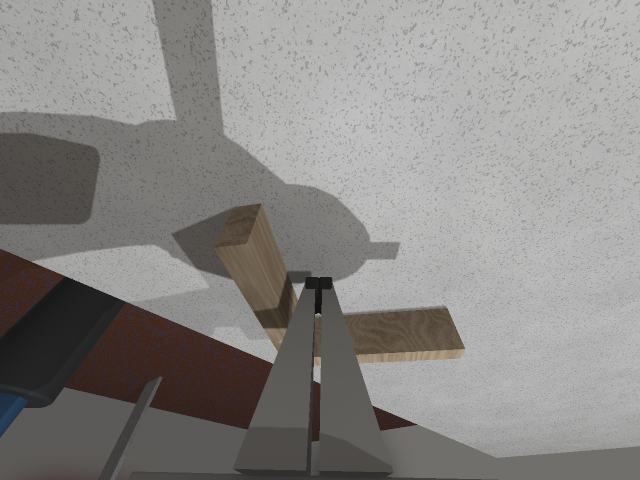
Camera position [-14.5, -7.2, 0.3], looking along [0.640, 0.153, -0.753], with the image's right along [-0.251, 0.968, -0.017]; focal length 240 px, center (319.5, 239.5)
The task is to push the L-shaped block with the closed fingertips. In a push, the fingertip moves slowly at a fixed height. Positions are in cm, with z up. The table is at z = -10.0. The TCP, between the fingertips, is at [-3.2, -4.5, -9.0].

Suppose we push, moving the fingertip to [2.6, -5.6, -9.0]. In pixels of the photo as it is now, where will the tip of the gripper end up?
[285, 326]

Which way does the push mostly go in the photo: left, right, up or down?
down

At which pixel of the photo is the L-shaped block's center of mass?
[327, 319]

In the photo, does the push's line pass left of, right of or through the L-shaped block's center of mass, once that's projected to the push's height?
Left of it

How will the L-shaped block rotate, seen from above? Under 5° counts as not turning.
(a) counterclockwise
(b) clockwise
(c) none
a
